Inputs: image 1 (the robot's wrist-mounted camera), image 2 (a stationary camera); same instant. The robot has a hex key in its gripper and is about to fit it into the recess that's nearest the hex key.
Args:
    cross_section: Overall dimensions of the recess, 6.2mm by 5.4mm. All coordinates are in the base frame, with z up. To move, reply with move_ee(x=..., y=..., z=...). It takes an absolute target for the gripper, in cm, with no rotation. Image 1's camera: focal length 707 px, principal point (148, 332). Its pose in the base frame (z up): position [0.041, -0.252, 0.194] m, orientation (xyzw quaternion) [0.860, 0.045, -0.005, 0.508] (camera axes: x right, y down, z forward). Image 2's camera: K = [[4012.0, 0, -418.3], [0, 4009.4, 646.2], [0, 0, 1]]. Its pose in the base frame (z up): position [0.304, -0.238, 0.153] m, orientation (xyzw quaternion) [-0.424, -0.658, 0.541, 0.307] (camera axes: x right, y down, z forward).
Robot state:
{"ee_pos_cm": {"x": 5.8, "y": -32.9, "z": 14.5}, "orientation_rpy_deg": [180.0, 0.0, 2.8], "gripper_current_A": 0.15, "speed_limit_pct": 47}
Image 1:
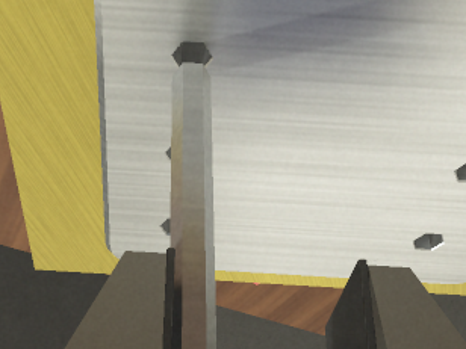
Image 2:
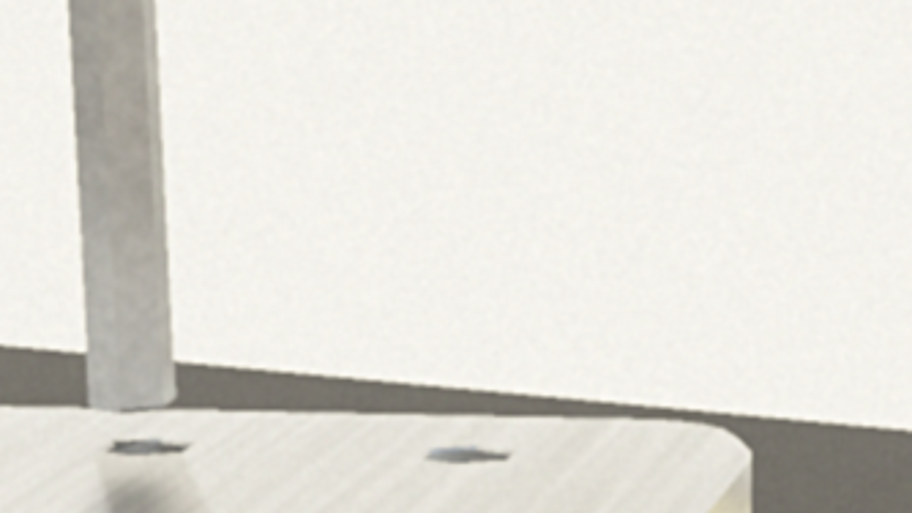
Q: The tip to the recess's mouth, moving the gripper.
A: move_ee(x=5.8, y=-32.8, z=14.2)
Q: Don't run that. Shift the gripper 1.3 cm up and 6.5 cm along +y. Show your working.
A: Now at {"x": 5.8, "y": -32.9, "z": 14.5}
Move by {"x": 0.0, "y": 6.5, "z": 1.3}
x: 5.8 + 0.0 = 5.8
y: -32.9 + 6.5 = -26.4
z: 14.5 + 1.3 = 15.8
So: move_ee(x=5.8, y=-26.4, z=15.8)
